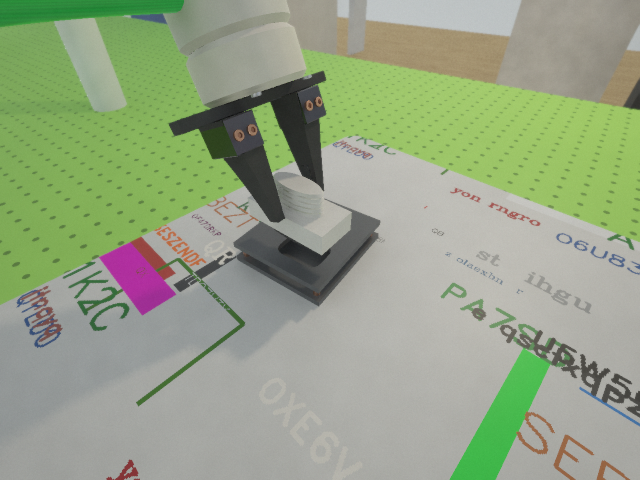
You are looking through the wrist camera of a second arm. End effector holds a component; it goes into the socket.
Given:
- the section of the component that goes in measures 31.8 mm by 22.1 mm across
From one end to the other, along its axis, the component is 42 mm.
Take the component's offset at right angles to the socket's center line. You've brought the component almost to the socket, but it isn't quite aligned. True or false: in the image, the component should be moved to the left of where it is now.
False

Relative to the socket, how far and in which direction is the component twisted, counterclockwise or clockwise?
It's twisted 3° clockwise.
